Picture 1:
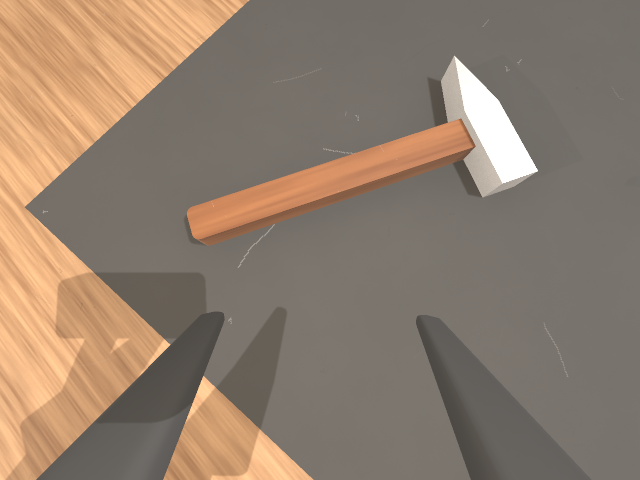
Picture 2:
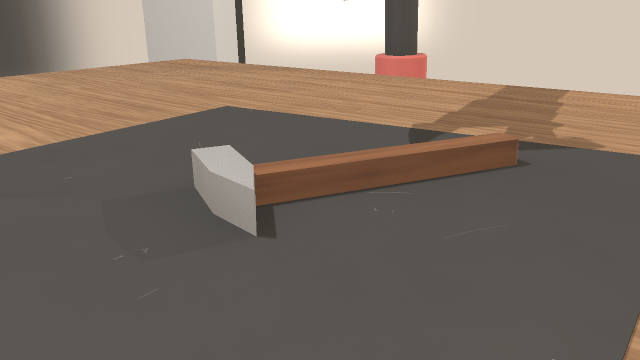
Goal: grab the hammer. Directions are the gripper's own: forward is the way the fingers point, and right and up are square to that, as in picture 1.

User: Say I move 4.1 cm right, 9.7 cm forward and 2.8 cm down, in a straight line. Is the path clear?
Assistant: Yes.

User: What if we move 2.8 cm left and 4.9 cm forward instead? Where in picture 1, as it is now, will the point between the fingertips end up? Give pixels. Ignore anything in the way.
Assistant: (255, 239)

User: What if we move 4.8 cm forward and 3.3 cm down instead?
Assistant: (320, 304)

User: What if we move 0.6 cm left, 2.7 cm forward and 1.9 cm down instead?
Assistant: (305, 310)

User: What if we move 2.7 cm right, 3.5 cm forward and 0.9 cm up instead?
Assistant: (394, 236)

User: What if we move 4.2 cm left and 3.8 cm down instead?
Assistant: (194, 403)

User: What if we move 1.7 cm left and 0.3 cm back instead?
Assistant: (259, 324)
